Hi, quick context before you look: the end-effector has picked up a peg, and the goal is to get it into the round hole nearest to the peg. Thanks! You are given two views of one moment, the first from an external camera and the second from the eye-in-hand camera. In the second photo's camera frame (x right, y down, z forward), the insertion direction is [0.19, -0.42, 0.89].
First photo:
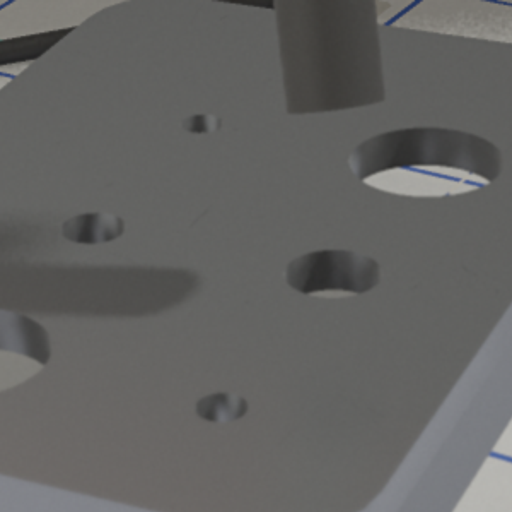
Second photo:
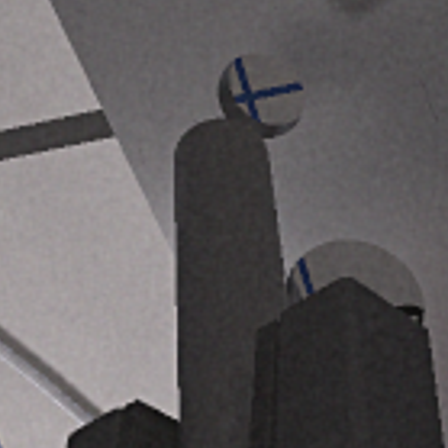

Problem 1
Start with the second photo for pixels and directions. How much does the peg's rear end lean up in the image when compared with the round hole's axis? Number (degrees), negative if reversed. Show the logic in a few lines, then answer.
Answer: Tip at (221, 160)
30 mm back along its center line: (234, 327)
If it were straight, that would be at (123, 281)
The difference has a component of 45.7 px down in the image
At about 9.94 px/mm, that's 45.7 / 9.94 = 4.6 mm
Its rear end leans asin(4.6 / 30) = 9° that way, so its tip points up in the image
So: -9

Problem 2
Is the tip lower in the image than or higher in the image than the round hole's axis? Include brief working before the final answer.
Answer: Tip at (221, 160), round hole at (260, 96)
Gap along the axis ≈ 18.7 mm
Pushed straight in, it lands at (266, 104)
Its miss has a component of 7.5 px down in the image
Scale that way ≈ 7.92 px/mm
Offset = 7.5 / 7.92 = 0.9 mm
So: Lower

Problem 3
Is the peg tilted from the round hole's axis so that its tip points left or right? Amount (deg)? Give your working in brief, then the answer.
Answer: Tip at (221, 160)
30 mm back along its center line: (234, 327)
If it were straight, that would be at (123, 281)
The difference has a component of 101.5 px right
At about 10.73 px/mm, that's 101.5 / 10.73 = 9.5 mm
Its rear end leans asin(9.5 / 30) = 18° that way, so its tip points left
So: Left, 18°
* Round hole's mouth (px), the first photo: (333, 273)
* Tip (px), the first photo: (335, 105)
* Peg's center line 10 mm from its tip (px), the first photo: (324, 5)
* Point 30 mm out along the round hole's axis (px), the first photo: (335, 4)
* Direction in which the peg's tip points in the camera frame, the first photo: [0.14, 0.94, 0.32]
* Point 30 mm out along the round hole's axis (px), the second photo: (181, 191)
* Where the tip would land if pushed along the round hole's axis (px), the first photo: (334, 268)

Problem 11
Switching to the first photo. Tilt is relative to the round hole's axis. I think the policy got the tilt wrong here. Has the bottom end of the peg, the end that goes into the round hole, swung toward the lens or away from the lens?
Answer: toward

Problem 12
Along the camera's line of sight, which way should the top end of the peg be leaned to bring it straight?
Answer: Toward the camera
